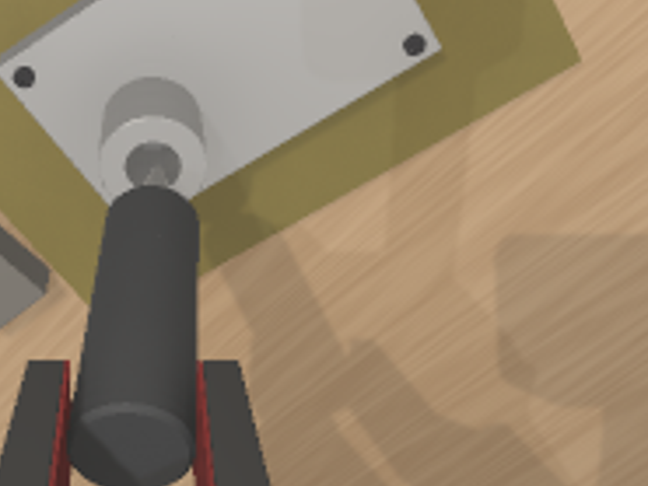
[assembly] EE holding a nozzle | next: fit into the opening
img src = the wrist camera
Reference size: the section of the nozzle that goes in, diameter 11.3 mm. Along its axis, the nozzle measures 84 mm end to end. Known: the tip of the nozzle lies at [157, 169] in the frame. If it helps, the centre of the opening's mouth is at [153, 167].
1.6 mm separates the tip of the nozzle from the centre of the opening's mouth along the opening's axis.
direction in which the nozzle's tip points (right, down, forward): [0.03, -0.51, 0.86]
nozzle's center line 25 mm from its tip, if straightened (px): [159, 226]
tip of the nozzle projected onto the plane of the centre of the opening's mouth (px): [157, 166]

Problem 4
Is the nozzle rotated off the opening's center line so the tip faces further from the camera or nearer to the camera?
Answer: nearer

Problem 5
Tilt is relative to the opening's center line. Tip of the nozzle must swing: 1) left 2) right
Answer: 1

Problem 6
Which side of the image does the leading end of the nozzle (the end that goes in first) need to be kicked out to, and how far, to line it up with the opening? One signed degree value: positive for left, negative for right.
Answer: 4°
